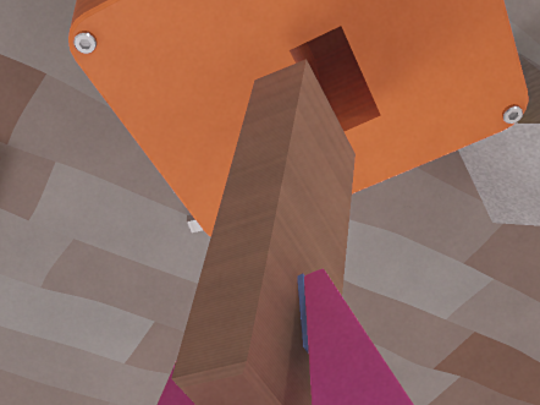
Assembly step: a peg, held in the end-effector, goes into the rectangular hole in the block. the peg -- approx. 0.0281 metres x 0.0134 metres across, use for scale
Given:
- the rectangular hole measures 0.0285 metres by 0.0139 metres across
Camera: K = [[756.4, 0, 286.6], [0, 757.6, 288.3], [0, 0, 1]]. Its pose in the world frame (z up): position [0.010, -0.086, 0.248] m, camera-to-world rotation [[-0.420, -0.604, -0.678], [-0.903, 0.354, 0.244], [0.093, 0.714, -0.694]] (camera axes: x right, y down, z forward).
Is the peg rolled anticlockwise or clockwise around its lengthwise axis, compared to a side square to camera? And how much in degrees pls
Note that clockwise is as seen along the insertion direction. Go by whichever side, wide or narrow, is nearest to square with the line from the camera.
35 degrees anticlockwise

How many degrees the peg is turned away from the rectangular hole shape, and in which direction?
2° counterclockwise

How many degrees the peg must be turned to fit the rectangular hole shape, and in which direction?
2° clockwise

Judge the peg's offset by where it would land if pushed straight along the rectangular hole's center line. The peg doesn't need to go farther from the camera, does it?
Yes, it does.

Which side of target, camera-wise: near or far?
Near.

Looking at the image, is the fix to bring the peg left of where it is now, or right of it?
The fix is to bring it right.

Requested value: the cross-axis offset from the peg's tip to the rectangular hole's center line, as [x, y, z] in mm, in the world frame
[-4.2, -8.2, 0.0]

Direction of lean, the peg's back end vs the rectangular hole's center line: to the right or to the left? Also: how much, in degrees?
12 degrees left

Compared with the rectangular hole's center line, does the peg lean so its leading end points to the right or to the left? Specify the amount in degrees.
12 degrees right

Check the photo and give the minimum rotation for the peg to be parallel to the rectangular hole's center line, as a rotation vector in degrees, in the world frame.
[11, -5, 0]

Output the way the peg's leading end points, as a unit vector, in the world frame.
[-0.08, -0.19, -0.98]
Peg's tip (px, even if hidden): (307, 115)
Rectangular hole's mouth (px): (336, 84)
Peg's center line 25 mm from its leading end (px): (295, 179)
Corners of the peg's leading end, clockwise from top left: (262, 79), (304, 62), (349, 148), (309, 162)
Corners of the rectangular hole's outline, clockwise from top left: (289, 50), (341, 25), (381, 115), (333, 136)
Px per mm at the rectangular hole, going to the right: 3.9
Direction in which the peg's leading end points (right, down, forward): [0.12, -0.72, 0.69]
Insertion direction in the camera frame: [-0.09, -0.71, 0.69]
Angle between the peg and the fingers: 11 degrees
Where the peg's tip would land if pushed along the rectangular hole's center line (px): (301, 84)
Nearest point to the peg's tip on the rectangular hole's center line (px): (344, 114)
